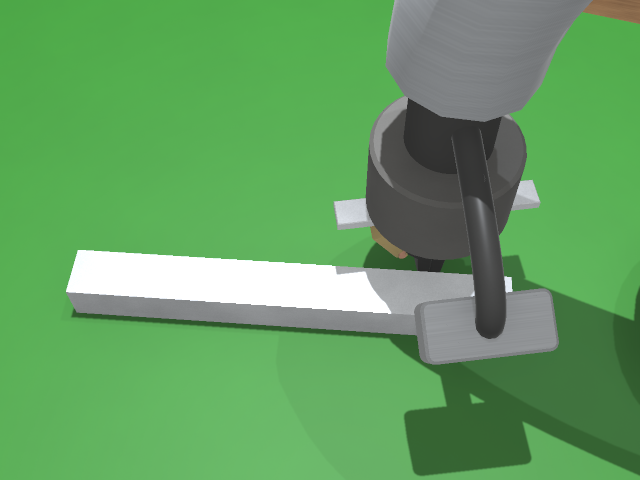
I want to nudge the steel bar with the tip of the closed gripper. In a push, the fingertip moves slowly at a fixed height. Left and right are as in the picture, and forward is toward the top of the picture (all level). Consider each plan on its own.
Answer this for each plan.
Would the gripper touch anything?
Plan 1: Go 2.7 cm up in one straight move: No
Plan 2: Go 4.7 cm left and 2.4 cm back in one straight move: Yes
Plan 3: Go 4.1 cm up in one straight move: No
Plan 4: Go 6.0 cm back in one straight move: Yes
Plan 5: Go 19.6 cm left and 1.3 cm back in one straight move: Yes
